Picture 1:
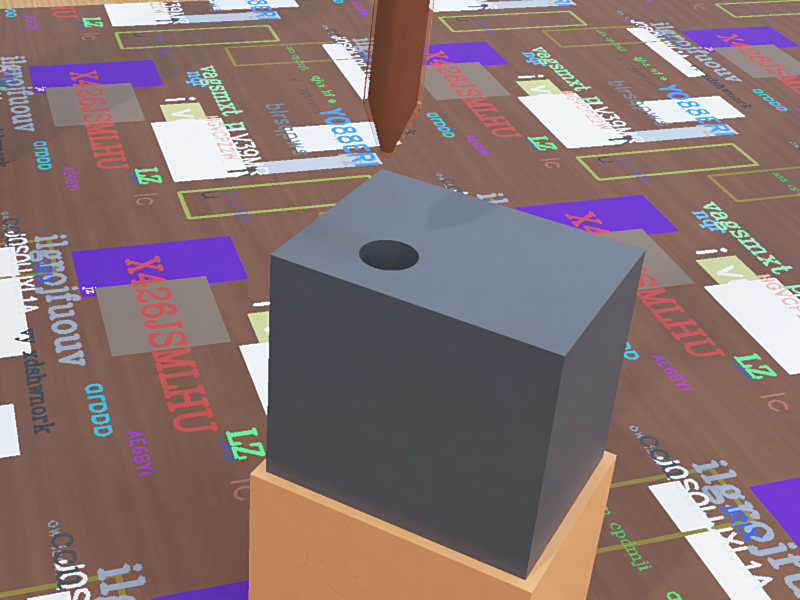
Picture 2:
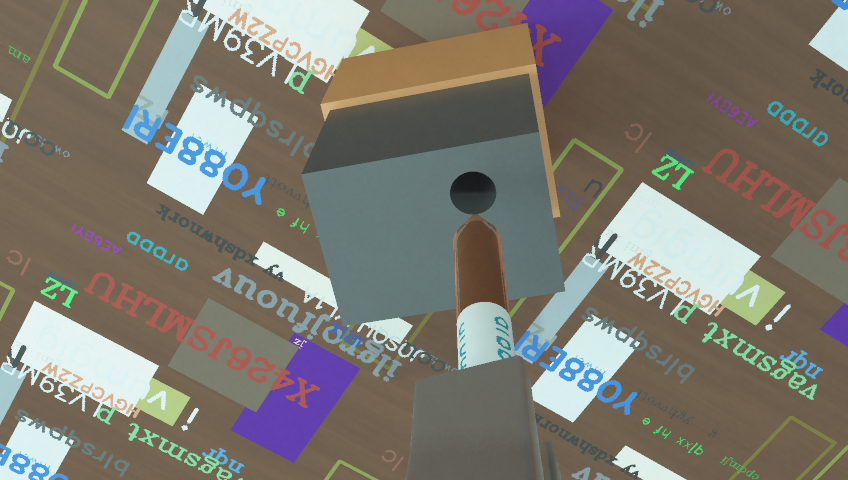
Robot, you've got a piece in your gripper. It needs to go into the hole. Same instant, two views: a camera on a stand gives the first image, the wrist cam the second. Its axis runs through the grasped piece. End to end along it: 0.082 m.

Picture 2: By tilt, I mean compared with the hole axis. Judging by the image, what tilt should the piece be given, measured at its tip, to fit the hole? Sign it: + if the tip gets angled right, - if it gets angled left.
3°
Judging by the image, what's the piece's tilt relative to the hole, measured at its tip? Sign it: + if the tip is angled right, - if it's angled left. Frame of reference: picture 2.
-3°
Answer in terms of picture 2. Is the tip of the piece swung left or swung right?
It's swung left.
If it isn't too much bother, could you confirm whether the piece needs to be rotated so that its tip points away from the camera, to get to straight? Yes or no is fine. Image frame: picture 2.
Yes
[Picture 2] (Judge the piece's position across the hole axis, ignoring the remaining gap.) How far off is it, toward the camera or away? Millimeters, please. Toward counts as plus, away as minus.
+2.5 mm
